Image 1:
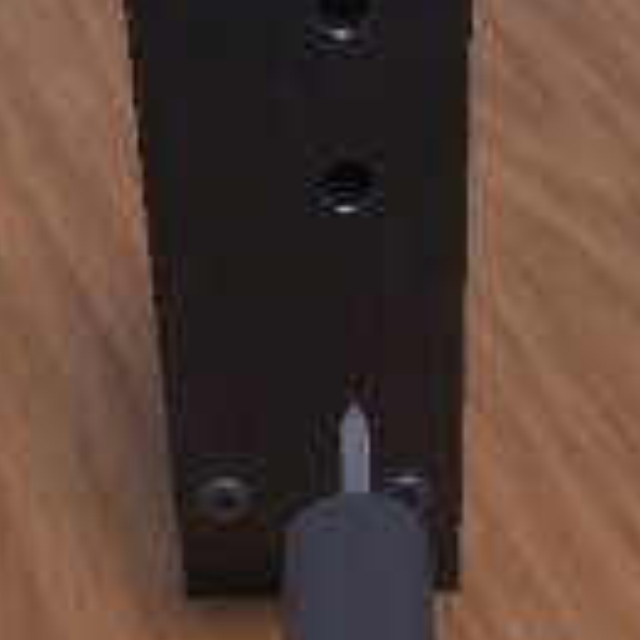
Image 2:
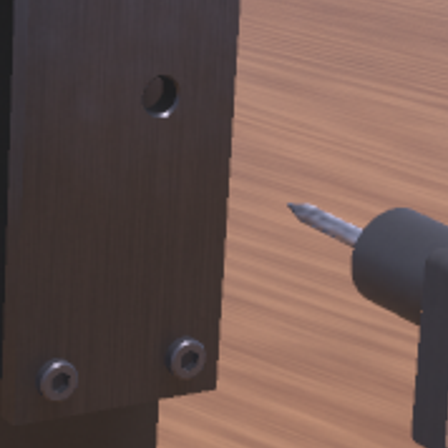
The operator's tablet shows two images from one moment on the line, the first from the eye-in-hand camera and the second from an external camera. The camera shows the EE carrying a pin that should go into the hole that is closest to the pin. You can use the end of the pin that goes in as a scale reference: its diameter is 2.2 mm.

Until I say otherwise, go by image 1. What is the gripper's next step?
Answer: Shift the pin 5.8 mm to the near side. Then slide it straight in.
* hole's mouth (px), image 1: [347, 186]
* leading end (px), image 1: [353, 404]
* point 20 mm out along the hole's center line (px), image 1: [350, 295]
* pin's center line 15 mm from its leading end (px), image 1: [356, 512]
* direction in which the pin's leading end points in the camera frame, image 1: [-0.01, -0.63, 0.78]
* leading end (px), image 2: [288, 204]
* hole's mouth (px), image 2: [161, 96]
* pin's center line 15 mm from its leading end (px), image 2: [366, 243]
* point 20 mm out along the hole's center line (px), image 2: [252, 138]
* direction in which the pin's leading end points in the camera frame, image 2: [-0.47, -0.29, 0.83]
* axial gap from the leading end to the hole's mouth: 27.9 mm
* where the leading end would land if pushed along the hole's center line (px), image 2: [159, 141]
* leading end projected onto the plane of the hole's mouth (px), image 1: [349, 241]
